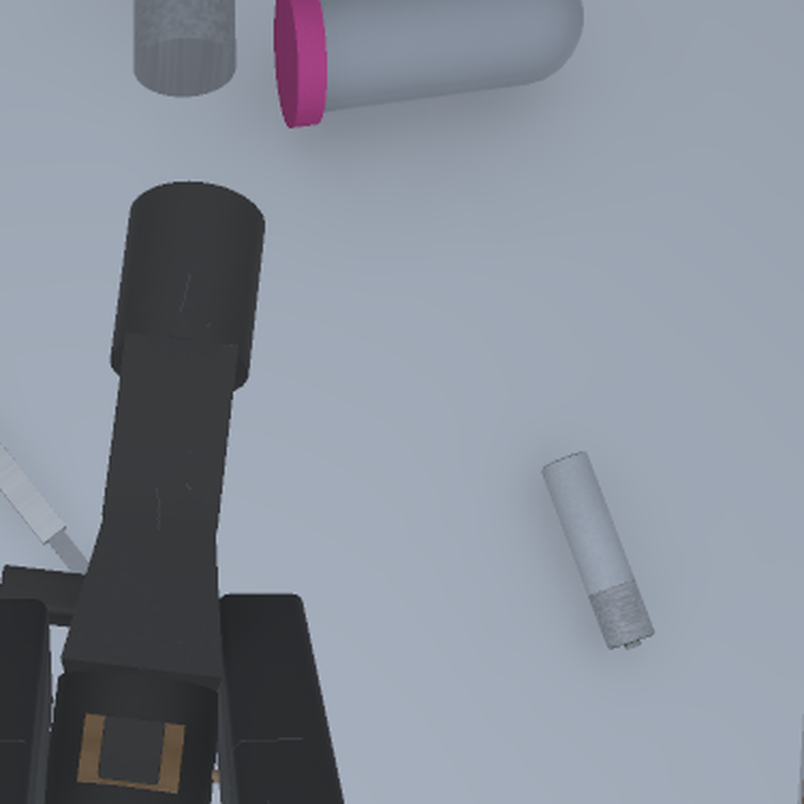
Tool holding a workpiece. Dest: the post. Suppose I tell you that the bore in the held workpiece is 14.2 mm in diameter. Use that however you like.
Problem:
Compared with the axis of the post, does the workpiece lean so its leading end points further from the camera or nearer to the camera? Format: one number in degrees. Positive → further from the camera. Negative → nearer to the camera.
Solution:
5

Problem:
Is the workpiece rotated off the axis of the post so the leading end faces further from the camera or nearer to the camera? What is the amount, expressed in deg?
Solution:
Further, 5°

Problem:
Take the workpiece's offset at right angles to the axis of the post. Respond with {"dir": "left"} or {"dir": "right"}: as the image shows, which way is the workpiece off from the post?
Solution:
{"dir": "right"}

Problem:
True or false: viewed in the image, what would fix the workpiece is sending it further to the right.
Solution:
False

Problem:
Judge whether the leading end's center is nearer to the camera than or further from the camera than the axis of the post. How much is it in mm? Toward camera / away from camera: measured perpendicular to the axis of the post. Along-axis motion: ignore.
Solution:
Further, 1.9 mm

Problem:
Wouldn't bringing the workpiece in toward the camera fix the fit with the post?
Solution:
Yes

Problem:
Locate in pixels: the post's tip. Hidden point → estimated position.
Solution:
[184, 68]

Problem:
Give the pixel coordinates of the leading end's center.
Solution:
[197, 219]

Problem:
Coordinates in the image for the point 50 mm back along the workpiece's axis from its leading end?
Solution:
[153, 575]

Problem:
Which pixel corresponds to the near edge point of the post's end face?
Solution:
[184, 37]

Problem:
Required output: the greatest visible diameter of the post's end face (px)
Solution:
102 px

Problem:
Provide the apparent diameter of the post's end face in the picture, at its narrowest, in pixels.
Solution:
59 px

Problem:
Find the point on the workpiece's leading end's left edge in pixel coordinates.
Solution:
[129, 213]

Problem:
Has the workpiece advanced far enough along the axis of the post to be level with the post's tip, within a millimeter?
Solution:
No

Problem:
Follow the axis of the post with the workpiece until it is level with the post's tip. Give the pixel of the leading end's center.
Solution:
[196, 76]

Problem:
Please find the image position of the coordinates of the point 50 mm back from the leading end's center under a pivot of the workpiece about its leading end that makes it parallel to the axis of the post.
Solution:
[199, 585]

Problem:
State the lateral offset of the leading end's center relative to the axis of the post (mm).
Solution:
2.5 mm
